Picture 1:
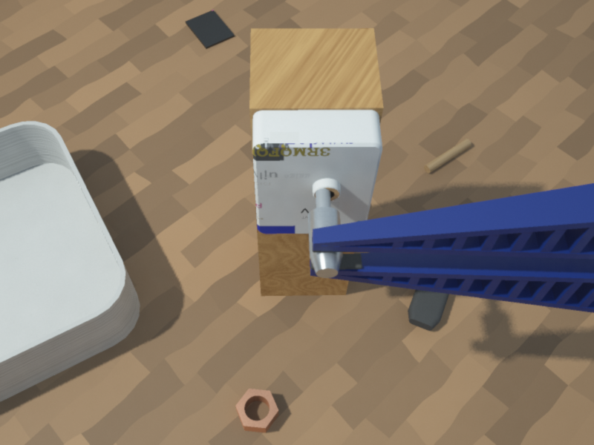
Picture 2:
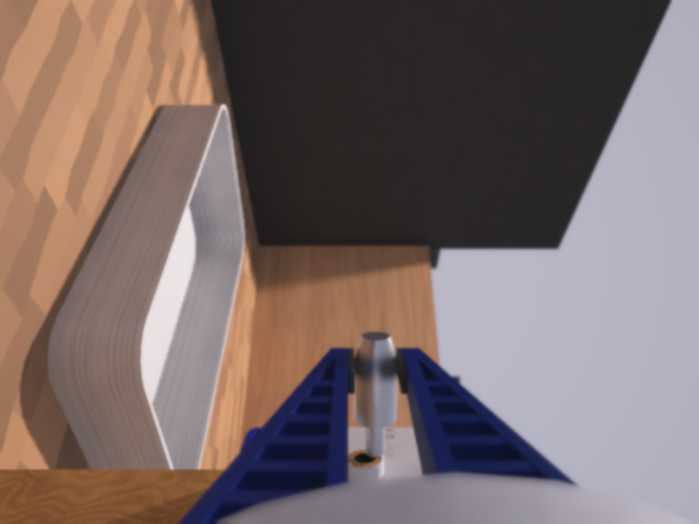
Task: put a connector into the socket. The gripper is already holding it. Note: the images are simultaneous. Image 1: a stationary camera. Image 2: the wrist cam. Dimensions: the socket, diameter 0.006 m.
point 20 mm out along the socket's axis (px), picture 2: [365, 391]
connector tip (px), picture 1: [322, 190]
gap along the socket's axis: 0.1 mm
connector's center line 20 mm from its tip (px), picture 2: [375, 388]
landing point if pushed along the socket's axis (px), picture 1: [322, 190]
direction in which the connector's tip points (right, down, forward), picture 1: [-0.02, -0.86, 0.52]
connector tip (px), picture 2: [374, 454]
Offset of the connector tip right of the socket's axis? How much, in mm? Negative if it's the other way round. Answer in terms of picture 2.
2.8
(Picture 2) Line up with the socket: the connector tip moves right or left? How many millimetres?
2.8 mm left
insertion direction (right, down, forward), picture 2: [0.00, 0.98, 0.20]
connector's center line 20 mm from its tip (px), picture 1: [325, 236]
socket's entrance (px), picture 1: [326, 194]
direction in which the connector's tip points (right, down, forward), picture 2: [0.00, 0.98, 0.20]
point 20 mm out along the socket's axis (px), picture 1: [329, 239]
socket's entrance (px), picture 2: [364, 458]
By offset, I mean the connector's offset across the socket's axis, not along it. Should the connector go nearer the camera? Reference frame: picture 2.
Yes
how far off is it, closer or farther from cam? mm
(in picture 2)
farther, 1.9 mm
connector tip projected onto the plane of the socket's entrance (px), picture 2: [374, 455]
